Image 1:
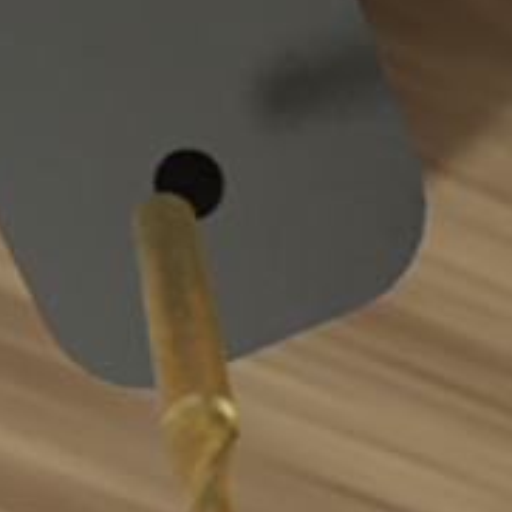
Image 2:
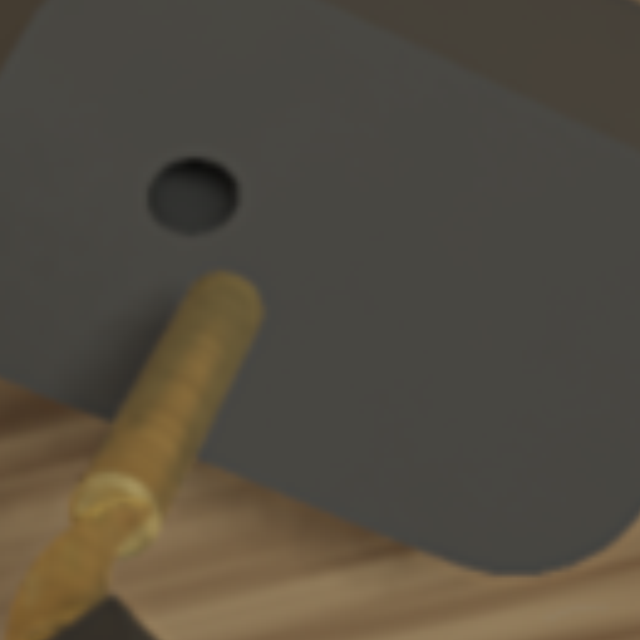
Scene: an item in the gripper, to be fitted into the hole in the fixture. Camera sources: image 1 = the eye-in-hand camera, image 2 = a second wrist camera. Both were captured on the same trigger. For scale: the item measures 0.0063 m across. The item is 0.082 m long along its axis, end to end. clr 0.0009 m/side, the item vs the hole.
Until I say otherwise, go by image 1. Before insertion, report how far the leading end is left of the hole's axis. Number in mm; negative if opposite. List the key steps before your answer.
Leading end at [163, 219], hole at [189, 184]
Gap along the axis ≈ 19.4 mm
Pushed straight in, it lands at [165, 193]
Its miss has a component of 23.9 px left
Scale that way ≈ 8.9 px/mm
Offset = 23.9 / 8.9 = 2.7 mm
Answer: 2.7
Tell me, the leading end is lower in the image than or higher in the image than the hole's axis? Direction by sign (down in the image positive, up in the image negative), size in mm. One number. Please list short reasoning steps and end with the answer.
Leading end at [163, 219], hole at [189, 184]
Gap along the axis ≈ 19.4 mm
Pushed straight in, it lands at [165, 193]
Its miss has a component of 8.4 px down in the image
Scale that way ≈ 9.08 px/mm
Offset = 8.4 / 9.08 = 0.9 mm
Answer: 0.9
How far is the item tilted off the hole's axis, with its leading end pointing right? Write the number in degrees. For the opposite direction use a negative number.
-4
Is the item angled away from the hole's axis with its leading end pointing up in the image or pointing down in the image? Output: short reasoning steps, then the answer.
Leading end at [163, 219]
30 mm back along its center line: [193, 384]
If it were straight, that would be at [159, 273]
The difference has a component of 116.6 px down in the image
At about 11.64 px/mm, that's 116.6 / 11.64 = 10.0 mm
Its rear end leans asin(10.0 / 30) = 19° that way, so its leading end points up in the image
Answer: Up
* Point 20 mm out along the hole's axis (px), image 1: [189, 210]
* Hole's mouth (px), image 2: [193, 196]
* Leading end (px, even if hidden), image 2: [225, 305]
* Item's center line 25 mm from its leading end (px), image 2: [152, 443]
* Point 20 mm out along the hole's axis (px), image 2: [207, 335]
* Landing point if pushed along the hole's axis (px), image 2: [210, 172]
